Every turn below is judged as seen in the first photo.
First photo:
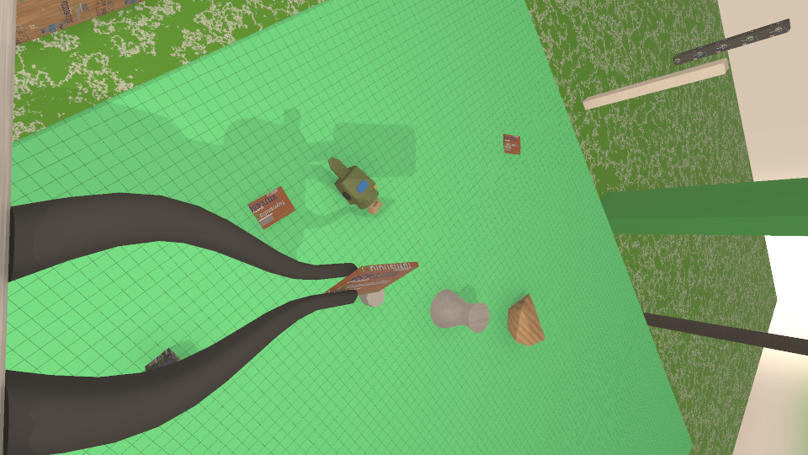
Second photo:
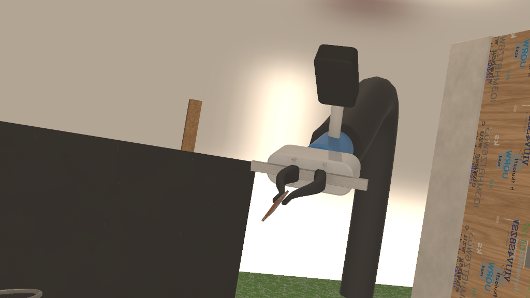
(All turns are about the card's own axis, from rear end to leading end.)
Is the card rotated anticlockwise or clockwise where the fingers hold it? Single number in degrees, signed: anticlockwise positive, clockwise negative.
31
